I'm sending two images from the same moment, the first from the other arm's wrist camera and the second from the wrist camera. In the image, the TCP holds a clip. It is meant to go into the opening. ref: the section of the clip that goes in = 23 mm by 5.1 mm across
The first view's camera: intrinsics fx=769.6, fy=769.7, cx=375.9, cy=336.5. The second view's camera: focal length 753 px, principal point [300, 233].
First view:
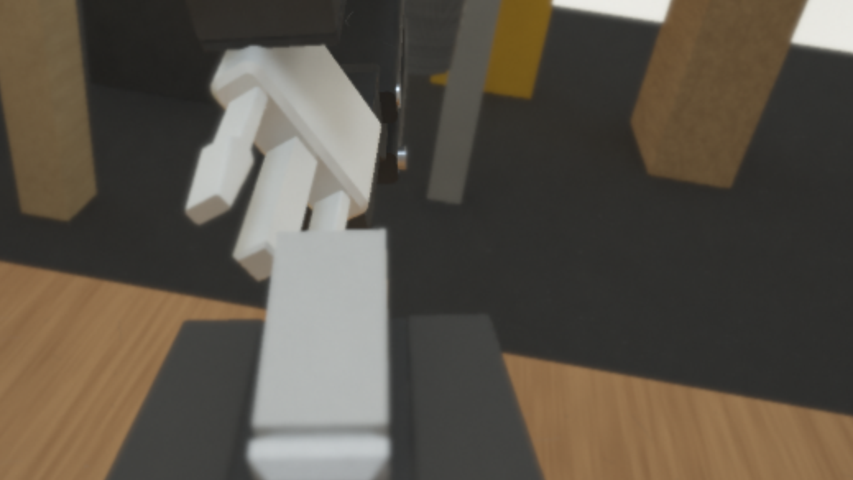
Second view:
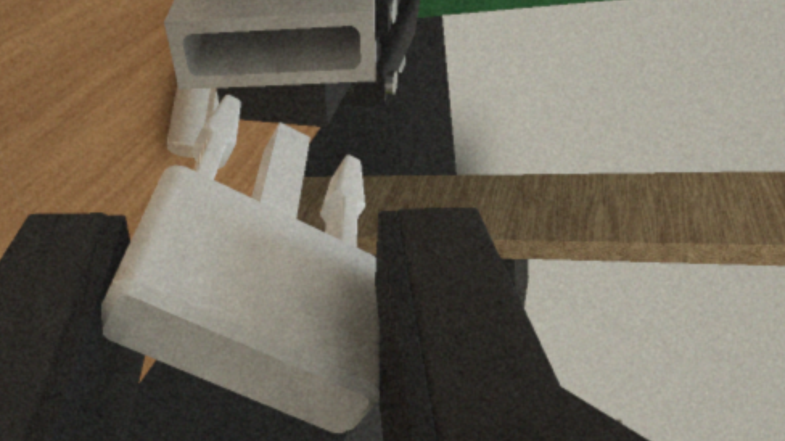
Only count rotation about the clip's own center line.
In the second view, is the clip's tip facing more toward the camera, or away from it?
Away
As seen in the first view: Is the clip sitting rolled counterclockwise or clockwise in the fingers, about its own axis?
Counterclockwise
